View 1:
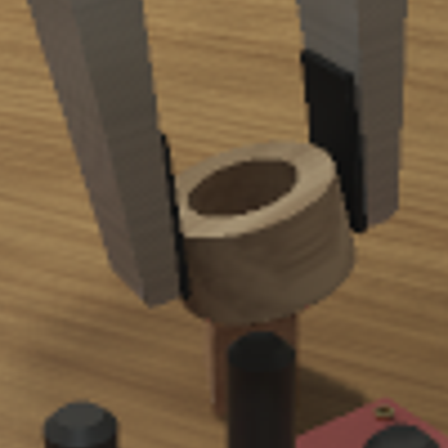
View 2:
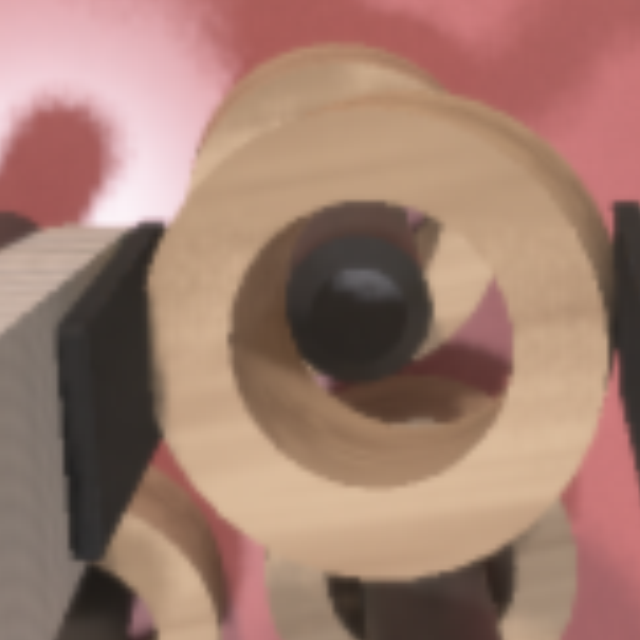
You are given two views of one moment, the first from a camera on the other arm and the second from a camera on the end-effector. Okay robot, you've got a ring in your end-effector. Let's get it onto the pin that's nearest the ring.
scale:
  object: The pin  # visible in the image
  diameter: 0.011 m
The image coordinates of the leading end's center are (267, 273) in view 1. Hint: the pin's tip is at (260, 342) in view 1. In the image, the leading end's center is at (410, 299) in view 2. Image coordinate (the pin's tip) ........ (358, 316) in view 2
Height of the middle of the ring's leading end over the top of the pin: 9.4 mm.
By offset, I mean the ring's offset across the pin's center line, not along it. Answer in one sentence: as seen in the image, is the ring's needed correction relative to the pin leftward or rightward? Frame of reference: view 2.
Its needed correction is leftward.
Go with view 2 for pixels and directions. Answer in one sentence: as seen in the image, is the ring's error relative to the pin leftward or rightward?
Its error is rightward.
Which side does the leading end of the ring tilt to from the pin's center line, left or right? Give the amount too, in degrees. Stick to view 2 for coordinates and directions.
13° right
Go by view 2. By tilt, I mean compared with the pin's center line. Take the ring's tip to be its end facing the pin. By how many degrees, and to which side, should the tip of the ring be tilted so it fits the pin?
13° to the left
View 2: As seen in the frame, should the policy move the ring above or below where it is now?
Below
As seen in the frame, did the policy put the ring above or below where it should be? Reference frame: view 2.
Above
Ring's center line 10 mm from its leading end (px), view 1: (251, 217)
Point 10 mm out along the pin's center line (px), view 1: (259, 284)
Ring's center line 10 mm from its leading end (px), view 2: (384, 328)
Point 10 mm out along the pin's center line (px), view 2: (364, 354)
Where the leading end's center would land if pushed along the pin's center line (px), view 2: (401, 267)
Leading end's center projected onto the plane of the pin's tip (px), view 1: (268, 327)
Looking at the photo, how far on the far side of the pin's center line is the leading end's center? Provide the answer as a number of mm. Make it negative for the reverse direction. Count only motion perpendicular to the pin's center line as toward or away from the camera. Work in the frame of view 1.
5
